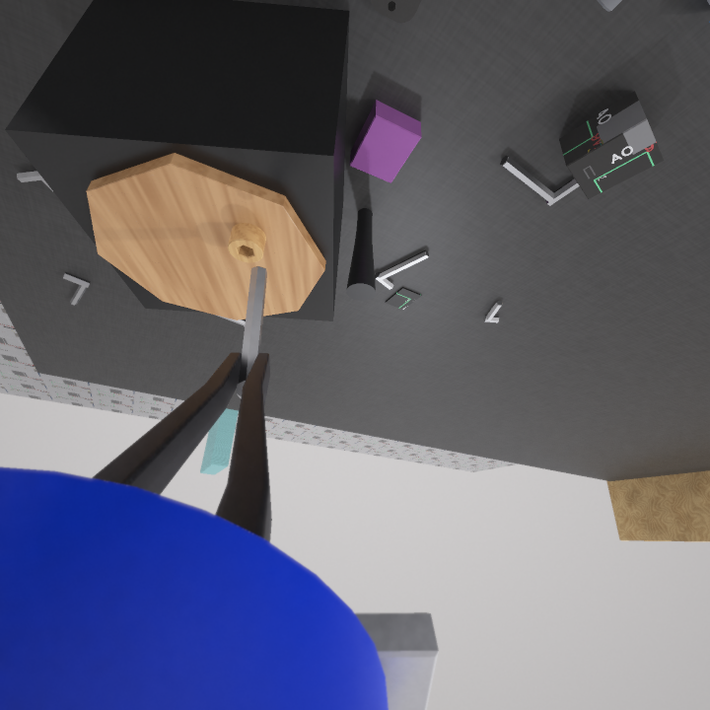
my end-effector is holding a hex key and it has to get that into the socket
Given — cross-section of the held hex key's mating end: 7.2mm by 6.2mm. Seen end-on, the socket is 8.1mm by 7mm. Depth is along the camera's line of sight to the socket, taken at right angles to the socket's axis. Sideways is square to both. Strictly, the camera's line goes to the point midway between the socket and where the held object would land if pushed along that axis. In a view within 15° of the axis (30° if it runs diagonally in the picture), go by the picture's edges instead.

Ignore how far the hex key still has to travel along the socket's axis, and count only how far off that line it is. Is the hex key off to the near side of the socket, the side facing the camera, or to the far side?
near

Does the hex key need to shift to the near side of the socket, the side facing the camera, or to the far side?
far

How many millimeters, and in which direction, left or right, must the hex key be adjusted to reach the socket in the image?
7 mm, left

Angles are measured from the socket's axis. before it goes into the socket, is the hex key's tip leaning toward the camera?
yes

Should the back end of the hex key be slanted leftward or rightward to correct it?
It should be slanted leftward.

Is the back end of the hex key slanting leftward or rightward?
It slants rightward.

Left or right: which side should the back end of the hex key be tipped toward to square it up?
Left
